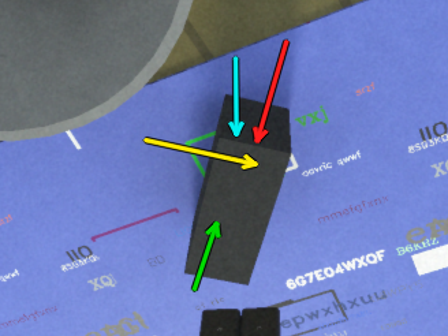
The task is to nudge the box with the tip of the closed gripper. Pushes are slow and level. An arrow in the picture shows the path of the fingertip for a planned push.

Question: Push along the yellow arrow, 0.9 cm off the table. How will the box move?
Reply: It slides, and turns clockwise by about 35° (seen from above).
